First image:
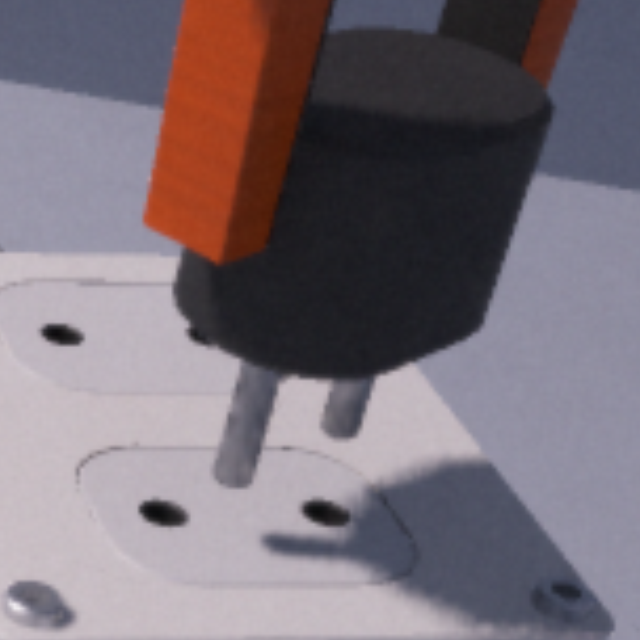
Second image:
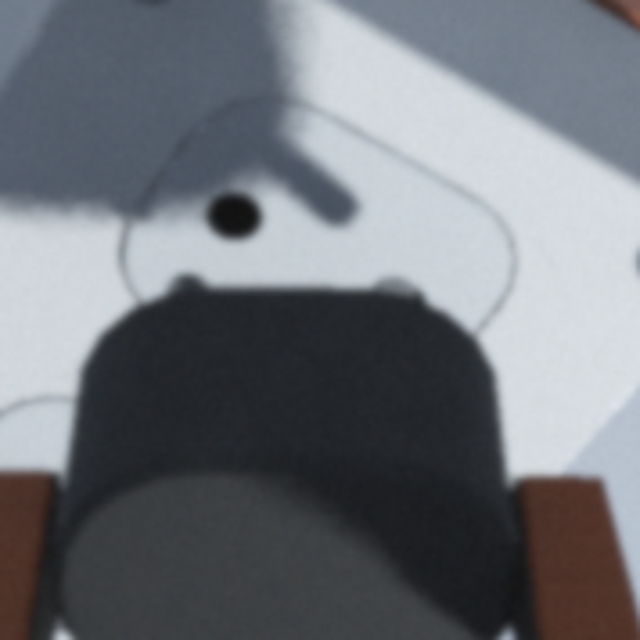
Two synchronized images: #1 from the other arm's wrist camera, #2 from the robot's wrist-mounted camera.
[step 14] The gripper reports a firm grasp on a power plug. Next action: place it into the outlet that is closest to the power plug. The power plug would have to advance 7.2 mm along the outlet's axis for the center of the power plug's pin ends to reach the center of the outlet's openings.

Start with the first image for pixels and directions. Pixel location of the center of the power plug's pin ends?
[285, 456]
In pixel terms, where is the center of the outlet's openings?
[245, 513]
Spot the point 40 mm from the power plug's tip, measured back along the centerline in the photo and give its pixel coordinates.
[385, 110]
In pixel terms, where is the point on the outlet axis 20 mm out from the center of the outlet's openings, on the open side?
[289, 353]
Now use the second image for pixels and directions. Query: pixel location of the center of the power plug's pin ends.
[290, 291]
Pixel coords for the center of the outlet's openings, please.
[318, 262]
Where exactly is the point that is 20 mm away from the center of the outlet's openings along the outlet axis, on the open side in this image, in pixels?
[318, 384]
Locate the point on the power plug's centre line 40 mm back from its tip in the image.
[285, 571]
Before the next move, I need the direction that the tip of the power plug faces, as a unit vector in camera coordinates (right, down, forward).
[-0.02, -0.56, 0.83]
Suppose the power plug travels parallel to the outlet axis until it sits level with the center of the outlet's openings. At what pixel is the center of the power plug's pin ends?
[291, 249]
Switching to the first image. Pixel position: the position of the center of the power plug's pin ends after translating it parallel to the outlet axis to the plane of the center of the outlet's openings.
[269, 512]
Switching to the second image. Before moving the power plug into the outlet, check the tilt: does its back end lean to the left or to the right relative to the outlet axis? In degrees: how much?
0°
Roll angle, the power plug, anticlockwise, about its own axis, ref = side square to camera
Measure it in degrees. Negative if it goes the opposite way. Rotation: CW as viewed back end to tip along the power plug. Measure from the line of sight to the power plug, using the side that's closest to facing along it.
0
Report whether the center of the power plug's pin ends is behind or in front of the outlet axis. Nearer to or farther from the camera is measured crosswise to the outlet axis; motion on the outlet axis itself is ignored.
in front
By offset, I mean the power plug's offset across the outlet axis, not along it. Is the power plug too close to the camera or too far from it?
Too close
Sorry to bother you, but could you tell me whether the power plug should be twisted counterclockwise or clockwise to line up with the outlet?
Clockwise
